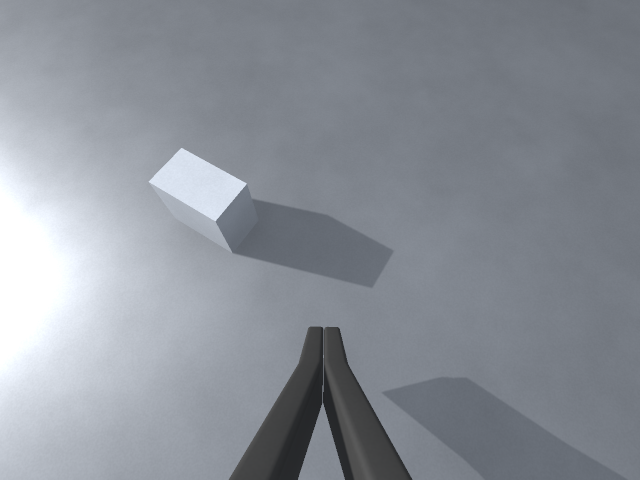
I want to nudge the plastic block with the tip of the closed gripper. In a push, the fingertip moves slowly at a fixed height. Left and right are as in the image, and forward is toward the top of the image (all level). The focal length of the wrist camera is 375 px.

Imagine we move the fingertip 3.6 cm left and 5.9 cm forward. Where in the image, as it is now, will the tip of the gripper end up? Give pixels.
[239, 206]

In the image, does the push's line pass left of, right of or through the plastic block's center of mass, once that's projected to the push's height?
Right of it

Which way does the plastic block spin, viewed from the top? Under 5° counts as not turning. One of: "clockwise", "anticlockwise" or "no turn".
anticlockwise

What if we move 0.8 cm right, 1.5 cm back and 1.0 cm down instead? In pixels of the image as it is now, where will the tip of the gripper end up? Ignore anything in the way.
[345, 393]

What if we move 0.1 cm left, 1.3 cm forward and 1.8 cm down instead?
[322, 322]

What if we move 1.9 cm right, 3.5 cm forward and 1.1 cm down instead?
[367, 268]

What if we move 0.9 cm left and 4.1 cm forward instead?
[300, 243]

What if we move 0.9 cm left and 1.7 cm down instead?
[300, 354]

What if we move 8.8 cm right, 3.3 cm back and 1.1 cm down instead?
[576, 448]
